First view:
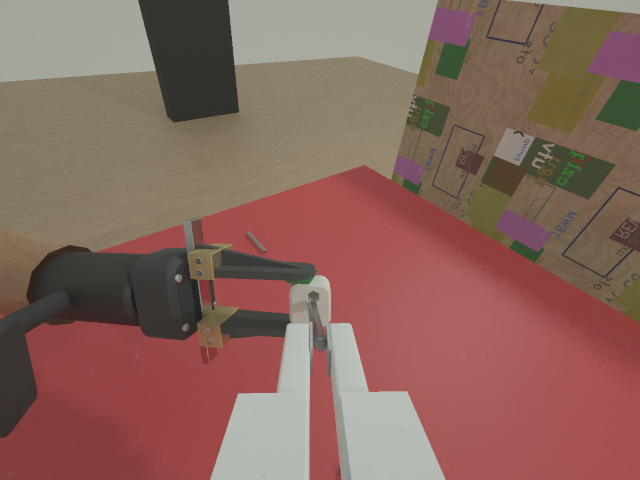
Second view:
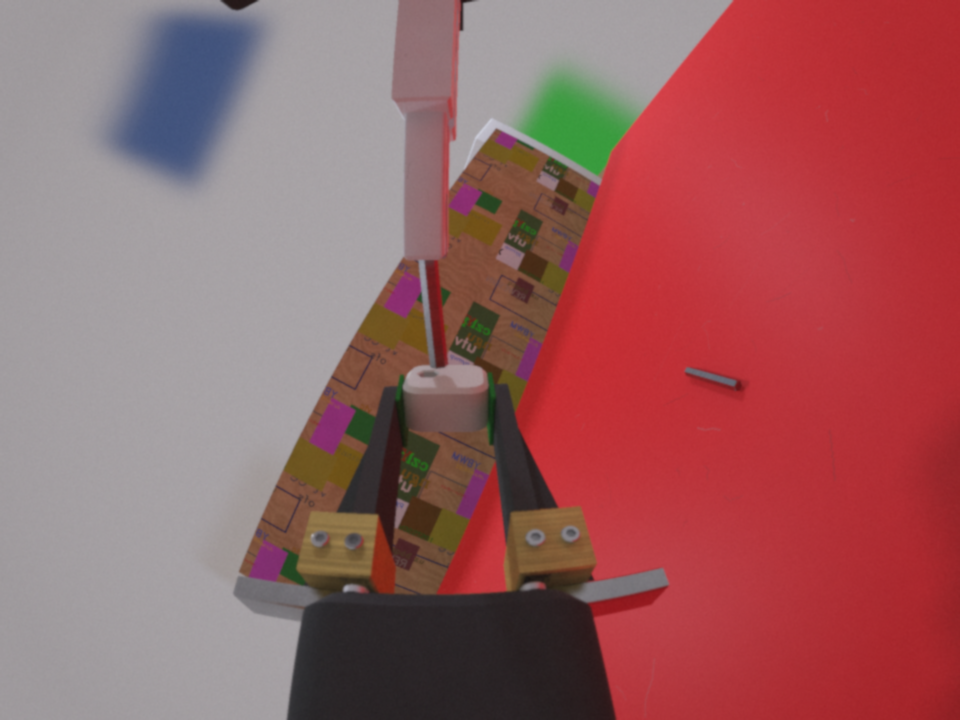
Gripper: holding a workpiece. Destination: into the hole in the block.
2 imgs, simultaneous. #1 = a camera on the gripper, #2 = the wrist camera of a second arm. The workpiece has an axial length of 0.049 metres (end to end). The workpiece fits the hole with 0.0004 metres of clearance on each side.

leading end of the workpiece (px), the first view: (312, 305)
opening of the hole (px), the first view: (313, 297)
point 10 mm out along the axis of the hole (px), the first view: (313, 304)
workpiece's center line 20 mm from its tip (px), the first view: (314, 318)
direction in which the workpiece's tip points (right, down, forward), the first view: [-0.09, -0.16, 0.98]
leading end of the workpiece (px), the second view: (439, 366)
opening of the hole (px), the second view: (428, 373)
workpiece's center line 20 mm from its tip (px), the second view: (433, 311)
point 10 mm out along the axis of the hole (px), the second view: (427, 347)
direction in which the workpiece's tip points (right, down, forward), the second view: [0.08, 0.96, 0.25]
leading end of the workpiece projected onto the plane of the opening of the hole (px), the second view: (439, 374)
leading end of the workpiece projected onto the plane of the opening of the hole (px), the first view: (311, 303)

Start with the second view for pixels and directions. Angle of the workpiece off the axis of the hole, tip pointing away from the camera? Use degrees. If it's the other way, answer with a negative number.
-5

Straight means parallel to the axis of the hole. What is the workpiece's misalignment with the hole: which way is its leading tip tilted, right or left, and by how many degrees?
Right, 5 degrees

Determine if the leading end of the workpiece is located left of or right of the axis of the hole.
right

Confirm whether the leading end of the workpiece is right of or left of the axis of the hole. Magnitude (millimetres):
4.2 mm right
